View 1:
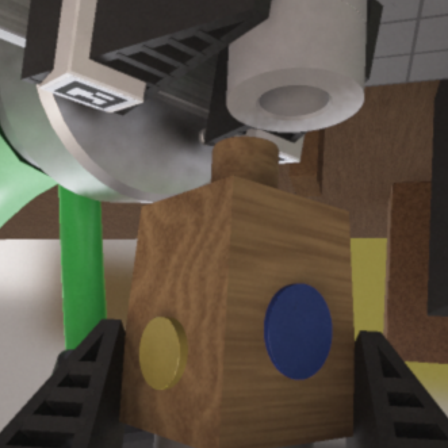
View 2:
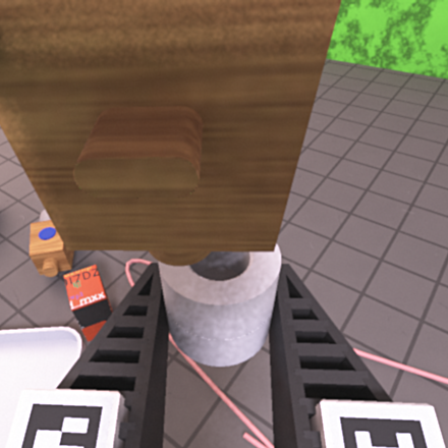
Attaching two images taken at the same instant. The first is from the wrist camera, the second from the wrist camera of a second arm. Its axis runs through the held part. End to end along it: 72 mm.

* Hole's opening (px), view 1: (293, 104)
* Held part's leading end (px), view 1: (245, 149)
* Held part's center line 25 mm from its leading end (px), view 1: (239, 282)
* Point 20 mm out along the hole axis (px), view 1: (289, 209)
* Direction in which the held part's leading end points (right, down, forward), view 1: [0.05, -1.00, 0.05]
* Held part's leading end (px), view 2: (181, 241)
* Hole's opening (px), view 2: (218, 254)
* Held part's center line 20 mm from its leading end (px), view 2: (171, 142)
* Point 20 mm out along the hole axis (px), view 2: (219, 173)
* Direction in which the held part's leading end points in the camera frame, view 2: [0.05, 0.70, 0.71]
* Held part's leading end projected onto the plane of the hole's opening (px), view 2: (184, 273)
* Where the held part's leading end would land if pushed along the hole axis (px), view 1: (247, 102)
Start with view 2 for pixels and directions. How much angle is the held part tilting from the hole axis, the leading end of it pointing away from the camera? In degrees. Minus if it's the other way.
0
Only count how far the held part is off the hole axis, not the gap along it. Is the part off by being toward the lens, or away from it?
Toward the lens, 4.7 mm.
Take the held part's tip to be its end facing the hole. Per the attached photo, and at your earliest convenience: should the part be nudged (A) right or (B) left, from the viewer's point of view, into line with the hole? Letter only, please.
A
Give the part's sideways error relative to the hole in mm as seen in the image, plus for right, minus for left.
-7.2 mm
